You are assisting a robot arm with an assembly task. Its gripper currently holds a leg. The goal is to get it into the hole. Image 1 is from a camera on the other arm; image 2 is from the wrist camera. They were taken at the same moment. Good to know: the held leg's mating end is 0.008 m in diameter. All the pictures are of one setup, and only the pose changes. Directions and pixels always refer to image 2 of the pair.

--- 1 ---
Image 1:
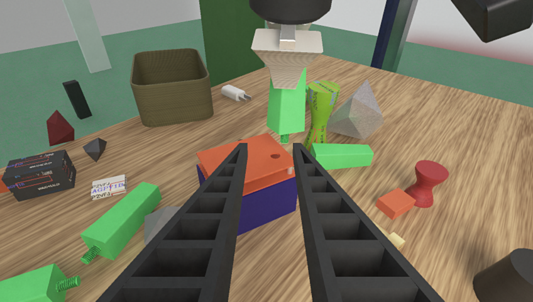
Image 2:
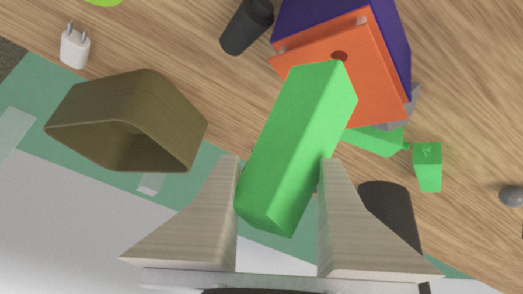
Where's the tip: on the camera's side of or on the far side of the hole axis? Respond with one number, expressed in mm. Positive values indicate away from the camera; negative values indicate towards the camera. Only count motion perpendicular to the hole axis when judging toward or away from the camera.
-7.8

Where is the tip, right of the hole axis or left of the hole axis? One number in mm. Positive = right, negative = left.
-2.1

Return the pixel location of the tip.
[333, 65]

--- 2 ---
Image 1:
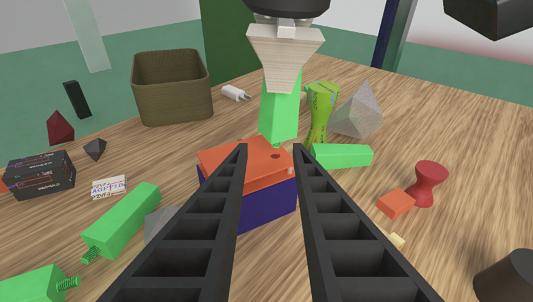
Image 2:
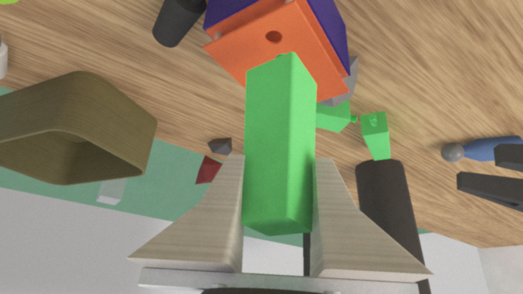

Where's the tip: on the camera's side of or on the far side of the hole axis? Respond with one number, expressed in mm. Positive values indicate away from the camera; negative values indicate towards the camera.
-0.1

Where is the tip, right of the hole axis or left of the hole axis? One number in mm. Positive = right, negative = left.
5.0

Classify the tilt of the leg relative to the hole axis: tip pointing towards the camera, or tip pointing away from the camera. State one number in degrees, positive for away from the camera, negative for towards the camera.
2.4

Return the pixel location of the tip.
[282, 59]

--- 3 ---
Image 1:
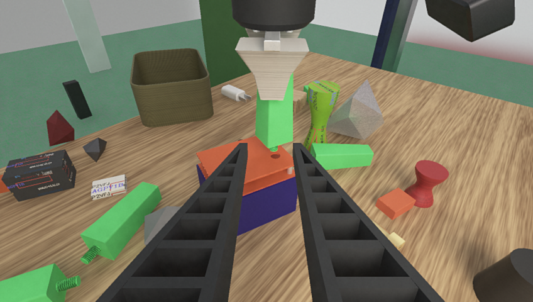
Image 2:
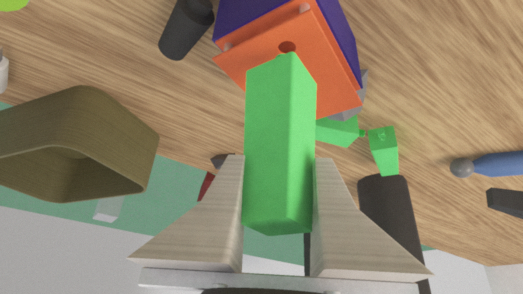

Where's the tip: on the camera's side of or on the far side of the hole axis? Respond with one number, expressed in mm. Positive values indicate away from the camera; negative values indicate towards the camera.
1.8

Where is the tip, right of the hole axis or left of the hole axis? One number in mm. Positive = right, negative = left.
-2.1

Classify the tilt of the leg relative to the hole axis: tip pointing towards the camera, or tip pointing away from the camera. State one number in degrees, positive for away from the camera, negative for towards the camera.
-0.6

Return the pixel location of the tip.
[282, 59]

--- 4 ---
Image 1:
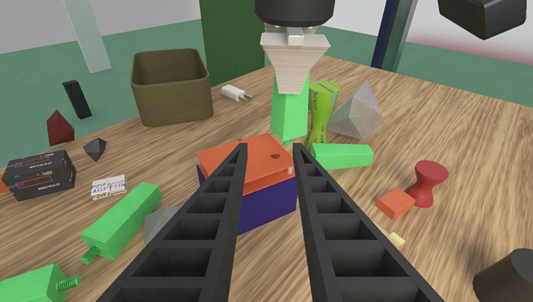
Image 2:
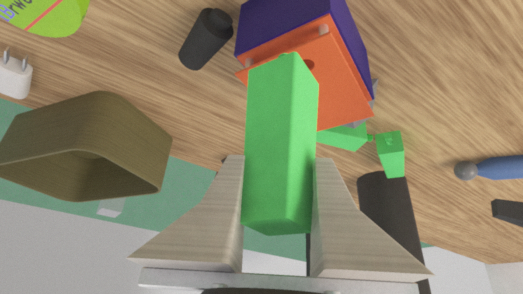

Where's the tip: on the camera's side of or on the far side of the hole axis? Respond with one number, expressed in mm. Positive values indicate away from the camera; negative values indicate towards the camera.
-11.7

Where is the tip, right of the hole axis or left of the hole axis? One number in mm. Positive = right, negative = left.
-10.8

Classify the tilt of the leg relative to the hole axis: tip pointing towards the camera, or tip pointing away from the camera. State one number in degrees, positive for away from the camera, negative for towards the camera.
-0.1

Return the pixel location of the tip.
[285, 58]

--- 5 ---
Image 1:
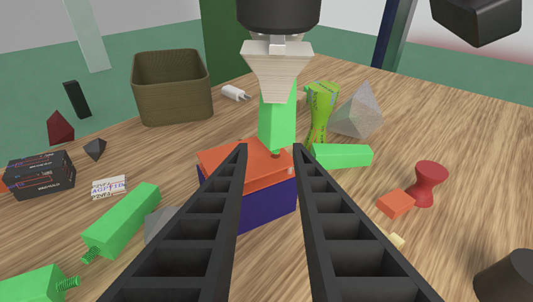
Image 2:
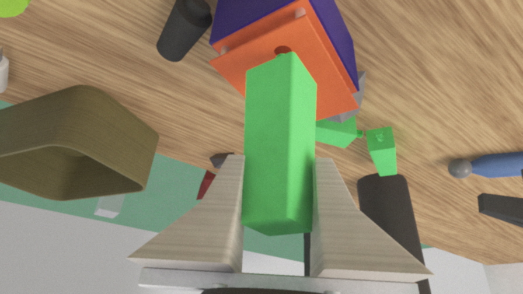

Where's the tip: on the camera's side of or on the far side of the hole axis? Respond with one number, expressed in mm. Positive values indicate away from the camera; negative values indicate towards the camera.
0.0

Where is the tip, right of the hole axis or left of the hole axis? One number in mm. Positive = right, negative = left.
0.0

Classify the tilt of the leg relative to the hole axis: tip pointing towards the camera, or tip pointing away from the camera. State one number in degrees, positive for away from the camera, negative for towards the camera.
0.0

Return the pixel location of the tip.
[282, 59]
